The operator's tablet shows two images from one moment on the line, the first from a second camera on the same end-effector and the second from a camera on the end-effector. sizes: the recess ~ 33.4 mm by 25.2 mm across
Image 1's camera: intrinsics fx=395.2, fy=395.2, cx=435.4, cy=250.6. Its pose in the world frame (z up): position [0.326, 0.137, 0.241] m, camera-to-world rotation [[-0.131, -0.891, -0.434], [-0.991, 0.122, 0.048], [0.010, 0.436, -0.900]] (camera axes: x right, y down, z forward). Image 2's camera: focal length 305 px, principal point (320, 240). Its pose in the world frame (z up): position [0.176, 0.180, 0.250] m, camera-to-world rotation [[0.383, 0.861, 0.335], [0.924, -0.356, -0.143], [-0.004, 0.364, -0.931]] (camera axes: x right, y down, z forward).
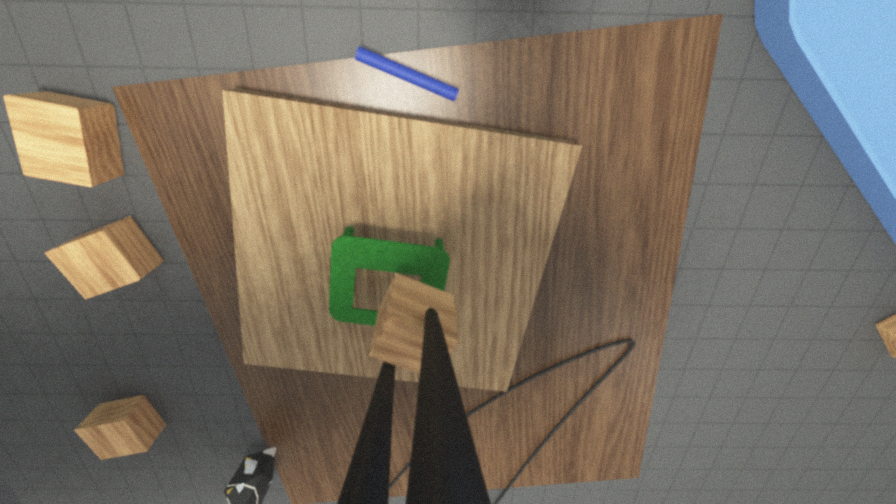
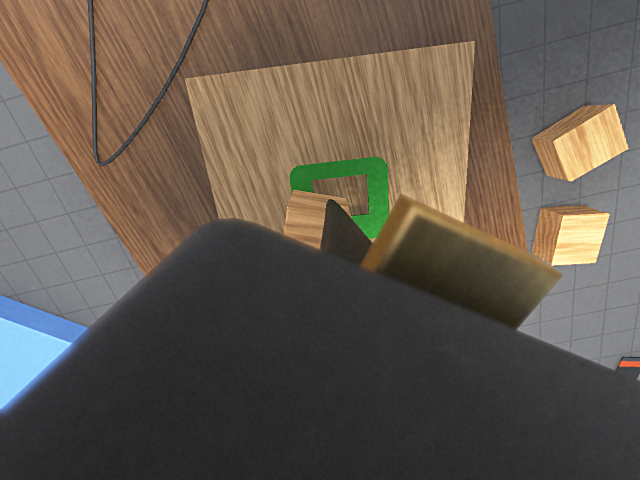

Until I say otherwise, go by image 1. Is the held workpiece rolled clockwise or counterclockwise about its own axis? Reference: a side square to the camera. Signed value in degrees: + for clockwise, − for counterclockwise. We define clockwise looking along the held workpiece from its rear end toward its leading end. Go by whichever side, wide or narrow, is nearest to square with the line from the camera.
+20
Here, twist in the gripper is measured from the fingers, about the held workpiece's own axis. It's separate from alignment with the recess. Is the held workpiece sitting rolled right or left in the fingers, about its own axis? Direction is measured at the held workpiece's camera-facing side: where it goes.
left
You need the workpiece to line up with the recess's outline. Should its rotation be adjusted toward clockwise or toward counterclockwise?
It should be adjusted toward counterclockwise.
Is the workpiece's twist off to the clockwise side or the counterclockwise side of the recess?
clockwise
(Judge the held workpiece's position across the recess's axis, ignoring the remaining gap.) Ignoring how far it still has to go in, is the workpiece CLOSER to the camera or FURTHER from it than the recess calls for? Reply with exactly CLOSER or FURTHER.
CLOSER
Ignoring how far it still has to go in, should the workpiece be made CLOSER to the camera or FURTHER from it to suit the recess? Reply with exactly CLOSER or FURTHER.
FURTHER
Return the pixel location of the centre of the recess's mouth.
(386, 292)
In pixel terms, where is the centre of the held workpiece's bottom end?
(416, 301)
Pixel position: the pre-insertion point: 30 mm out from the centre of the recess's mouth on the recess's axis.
(379, 328)
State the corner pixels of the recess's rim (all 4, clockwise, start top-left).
(355, 267), (421, 276), (415, 316), (352, 309)
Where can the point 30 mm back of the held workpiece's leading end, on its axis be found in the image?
(413, 339)
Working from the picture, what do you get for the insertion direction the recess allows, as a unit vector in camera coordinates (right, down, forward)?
[-0.01, -0.44, 0.90]
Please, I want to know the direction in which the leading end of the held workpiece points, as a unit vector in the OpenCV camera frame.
[-0.01, -0.42, 0.91]
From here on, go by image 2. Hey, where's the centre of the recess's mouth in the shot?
(341, 197)
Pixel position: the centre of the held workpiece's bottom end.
(316, 211)
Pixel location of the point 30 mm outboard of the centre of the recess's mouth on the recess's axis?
(344, 211)
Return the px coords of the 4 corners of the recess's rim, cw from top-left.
(311, 180), (367, 174), (369, 214), (316, 219)
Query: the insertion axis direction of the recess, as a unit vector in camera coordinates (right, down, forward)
[0.00, -0.36, 0.93]
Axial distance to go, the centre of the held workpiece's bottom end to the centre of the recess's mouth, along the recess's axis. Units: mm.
11.0 mm
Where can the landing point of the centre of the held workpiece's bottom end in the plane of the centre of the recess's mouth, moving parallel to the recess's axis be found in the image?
(316, 207)
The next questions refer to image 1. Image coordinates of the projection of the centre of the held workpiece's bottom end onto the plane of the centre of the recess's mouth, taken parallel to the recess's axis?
(416, 289)
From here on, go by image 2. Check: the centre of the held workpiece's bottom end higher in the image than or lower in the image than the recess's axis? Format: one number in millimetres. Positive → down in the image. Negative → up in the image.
+6.0
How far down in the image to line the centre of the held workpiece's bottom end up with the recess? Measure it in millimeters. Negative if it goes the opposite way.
-6.0
